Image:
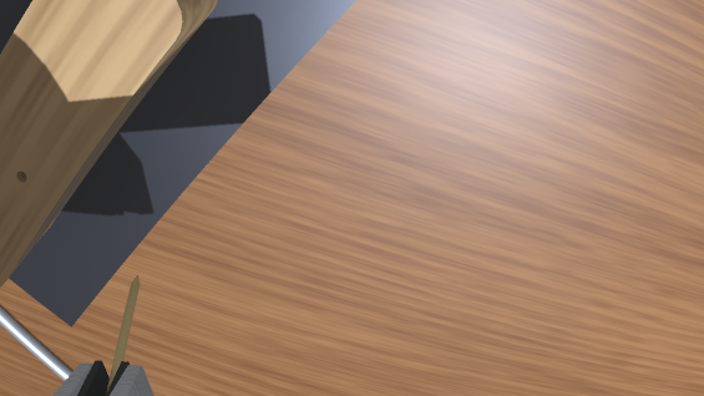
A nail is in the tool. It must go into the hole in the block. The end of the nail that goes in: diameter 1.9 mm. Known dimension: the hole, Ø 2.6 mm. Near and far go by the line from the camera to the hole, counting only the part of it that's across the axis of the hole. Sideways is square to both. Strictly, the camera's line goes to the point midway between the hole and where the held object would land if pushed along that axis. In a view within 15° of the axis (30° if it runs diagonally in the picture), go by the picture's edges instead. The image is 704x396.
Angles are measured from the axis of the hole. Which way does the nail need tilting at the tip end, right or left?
Right

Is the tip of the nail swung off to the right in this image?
No.

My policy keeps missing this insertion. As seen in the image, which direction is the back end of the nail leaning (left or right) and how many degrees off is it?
Right, 10 degrees

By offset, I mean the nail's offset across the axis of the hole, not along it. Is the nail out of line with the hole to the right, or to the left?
right

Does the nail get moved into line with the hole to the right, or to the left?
left

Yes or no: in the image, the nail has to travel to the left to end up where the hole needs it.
Yes
